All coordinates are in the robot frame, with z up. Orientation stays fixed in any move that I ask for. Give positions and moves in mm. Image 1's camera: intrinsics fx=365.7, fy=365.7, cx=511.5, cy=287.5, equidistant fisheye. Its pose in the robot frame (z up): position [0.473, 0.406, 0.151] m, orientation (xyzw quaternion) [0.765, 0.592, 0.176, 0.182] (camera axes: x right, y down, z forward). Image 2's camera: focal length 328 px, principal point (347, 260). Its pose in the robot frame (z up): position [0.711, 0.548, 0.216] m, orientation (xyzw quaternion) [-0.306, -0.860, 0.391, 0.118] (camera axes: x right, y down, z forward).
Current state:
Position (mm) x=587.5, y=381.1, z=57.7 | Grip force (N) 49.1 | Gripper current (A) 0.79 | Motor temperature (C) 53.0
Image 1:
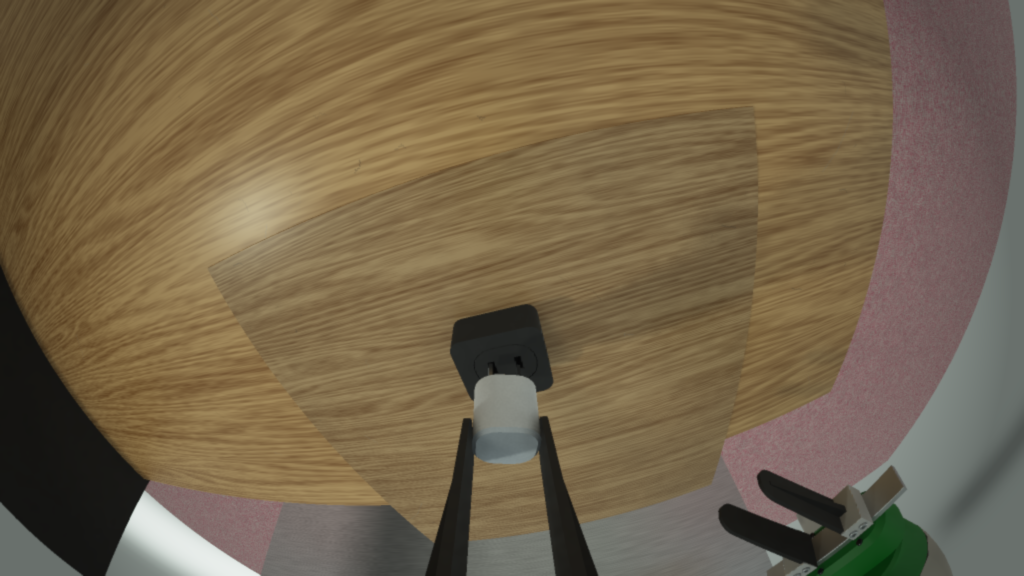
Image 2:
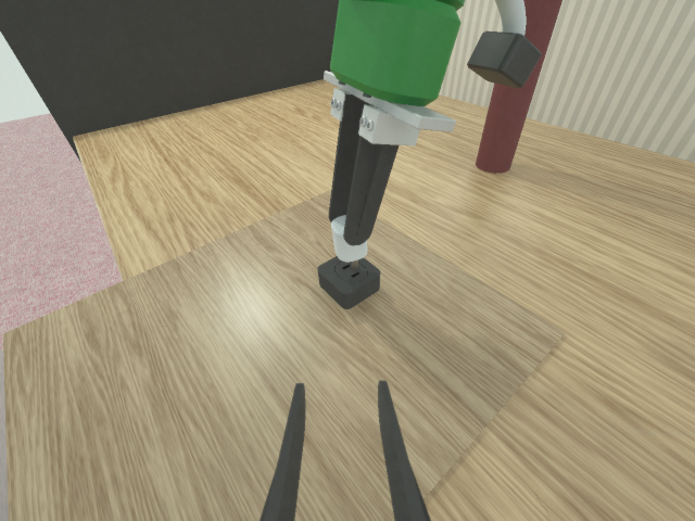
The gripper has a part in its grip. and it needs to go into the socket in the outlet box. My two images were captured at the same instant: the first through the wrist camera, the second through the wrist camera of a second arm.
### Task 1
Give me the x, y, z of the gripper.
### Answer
x=587.5, y=381.1, z=57.7

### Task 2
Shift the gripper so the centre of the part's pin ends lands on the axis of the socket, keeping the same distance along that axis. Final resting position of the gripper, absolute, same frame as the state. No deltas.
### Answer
x=590.0, y=381.5, z=57.7
